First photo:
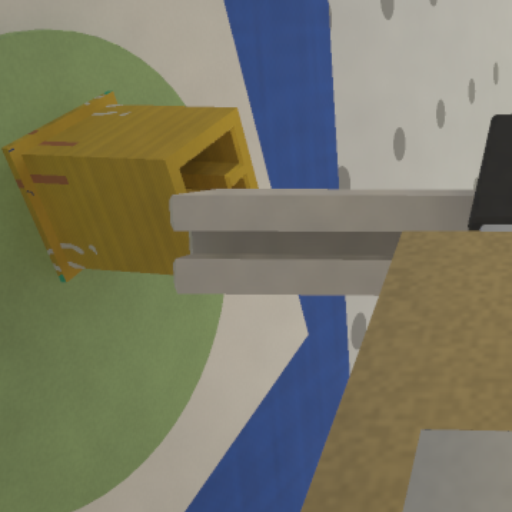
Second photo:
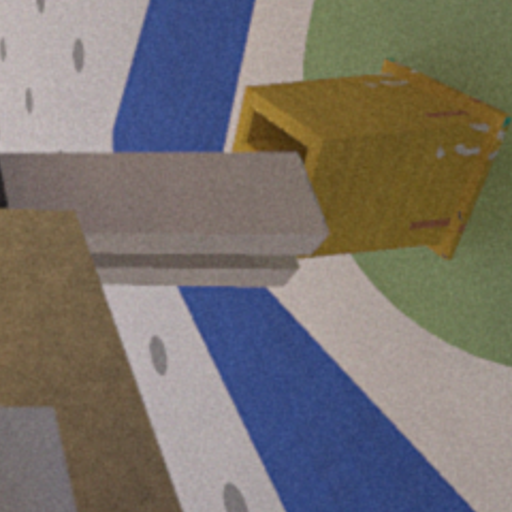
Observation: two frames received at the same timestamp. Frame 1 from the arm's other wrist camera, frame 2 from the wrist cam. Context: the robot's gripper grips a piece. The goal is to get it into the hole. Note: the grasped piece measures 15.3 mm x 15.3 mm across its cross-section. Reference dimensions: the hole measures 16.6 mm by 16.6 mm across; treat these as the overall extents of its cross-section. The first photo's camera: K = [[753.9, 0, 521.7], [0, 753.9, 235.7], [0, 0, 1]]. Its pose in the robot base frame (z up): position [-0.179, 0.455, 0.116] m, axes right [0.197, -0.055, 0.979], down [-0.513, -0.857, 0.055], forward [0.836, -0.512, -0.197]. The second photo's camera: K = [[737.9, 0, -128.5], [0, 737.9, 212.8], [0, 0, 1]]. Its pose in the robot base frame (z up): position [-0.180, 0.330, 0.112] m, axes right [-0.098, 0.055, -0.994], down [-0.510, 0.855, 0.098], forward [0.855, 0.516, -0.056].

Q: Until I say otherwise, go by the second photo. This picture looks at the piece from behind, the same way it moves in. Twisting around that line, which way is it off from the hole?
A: Clockwise.
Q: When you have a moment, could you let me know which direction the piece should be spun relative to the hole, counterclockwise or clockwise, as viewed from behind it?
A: Counterclockwise
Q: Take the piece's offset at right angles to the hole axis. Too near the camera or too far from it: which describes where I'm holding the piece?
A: Too near the camera.
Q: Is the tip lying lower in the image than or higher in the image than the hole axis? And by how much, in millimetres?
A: 8.9 mm lower
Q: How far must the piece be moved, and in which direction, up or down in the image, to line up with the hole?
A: 8.9 mm up
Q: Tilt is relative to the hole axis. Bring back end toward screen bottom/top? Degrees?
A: Toward screen bottom, 6°
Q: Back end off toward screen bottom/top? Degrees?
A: Toward screen top, 6°
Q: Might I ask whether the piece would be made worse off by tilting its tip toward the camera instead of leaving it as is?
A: Yes
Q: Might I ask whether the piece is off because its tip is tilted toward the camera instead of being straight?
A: Yes
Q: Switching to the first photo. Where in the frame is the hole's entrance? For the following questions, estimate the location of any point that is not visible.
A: (220, 190)
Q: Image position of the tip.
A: (192, 238)
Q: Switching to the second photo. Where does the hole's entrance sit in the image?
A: (266, 170)
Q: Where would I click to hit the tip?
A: (296, 220)
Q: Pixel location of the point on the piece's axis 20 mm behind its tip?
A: (167, 220)
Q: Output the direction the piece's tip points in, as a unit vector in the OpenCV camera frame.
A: [1.00, 0.01, -0.06]
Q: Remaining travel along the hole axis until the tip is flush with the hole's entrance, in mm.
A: 4.6 mm
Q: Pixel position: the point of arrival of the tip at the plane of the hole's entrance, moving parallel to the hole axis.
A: (324, 218)
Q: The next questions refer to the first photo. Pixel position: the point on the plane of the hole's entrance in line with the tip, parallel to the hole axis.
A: (167, 236)
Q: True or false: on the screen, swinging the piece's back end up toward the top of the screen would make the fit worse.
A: True
